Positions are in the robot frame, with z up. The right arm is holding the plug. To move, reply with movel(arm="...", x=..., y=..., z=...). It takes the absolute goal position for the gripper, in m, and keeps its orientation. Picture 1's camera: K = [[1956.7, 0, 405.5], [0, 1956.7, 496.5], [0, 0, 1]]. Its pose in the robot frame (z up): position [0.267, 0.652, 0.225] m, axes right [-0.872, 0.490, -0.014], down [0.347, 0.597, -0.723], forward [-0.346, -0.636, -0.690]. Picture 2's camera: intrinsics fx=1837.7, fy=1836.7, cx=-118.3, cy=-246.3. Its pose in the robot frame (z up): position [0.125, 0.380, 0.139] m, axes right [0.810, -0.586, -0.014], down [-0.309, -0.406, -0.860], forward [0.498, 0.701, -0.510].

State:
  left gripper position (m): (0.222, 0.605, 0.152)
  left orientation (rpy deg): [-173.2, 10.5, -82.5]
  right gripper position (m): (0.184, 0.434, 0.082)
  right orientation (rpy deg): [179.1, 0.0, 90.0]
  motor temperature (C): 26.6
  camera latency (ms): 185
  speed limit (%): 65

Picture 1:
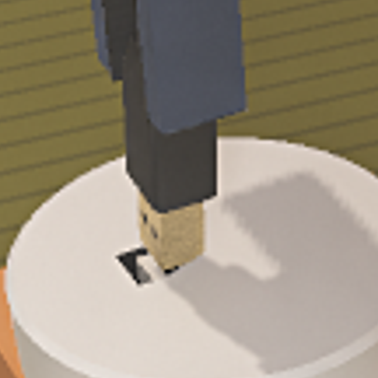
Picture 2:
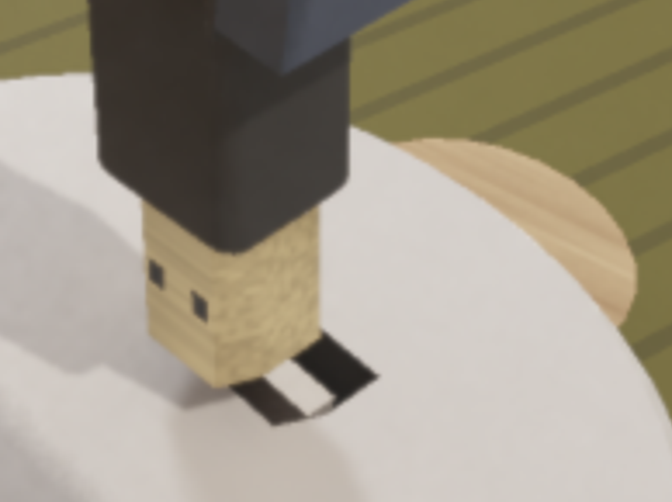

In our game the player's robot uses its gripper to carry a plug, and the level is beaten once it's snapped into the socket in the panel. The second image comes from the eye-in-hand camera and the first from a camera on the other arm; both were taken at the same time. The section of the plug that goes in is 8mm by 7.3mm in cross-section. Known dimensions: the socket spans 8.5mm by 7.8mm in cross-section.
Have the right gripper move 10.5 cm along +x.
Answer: movel(arm="right", x=0.289, y=0.434, z=0.082)

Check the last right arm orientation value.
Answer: [179.1, 0.0, 90.0]

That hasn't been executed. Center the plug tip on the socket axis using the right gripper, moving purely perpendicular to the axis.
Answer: movel(arm="right", x=0.187, y=0.432, z=0.082)
